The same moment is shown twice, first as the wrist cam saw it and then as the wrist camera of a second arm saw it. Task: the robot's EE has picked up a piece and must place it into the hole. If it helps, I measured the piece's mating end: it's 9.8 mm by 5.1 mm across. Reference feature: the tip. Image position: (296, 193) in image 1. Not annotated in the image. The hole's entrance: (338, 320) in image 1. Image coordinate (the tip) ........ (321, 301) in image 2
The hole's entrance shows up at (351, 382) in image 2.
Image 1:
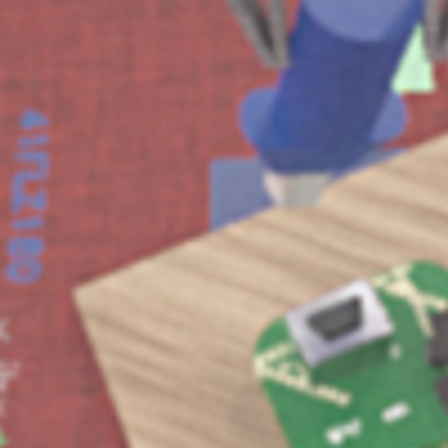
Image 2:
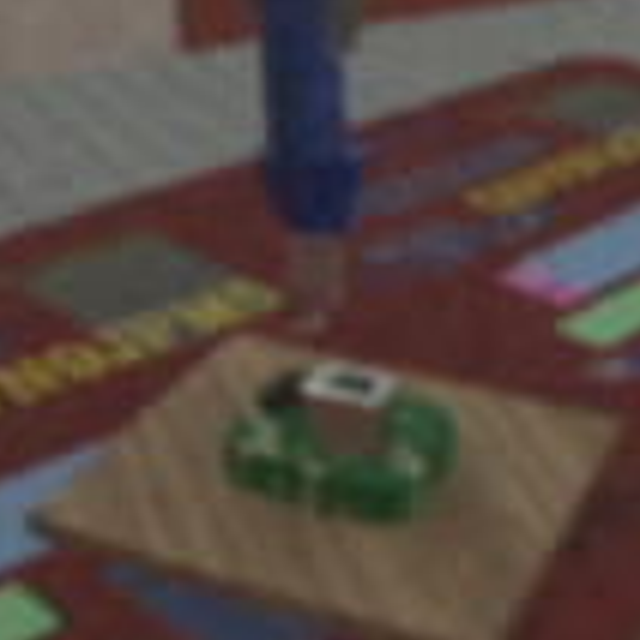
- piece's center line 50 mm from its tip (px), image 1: (354, 26)
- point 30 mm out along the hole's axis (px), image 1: (333, 246)
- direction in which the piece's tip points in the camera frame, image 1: [-0.15, 0.42, 0.90]
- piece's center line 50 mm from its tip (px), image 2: (297, 20)
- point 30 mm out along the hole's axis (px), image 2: (352, 240)
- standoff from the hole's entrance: 24 mm
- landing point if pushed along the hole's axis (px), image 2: (321, 416)
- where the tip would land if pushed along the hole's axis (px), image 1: (304, 254)
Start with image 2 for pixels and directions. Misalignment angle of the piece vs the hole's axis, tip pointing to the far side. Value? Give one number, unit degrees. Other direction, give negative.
-11
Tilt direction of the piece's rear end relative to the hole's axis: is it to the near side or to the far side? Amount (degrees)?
far side, 11°
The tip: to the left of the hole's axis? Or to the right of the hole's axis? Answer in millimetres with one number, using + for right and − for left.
-5
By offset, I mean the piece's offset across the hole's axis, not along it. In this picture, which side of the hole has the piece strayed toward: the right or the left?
It has strayed toward the left.
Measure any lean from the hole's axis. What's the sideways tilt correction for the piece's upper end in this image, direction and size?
Right, 5°
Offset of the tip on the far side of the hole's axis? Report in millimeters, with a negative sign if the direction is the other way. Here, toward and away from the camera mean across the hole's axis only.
-13
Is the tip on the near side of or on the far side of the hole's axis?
near side
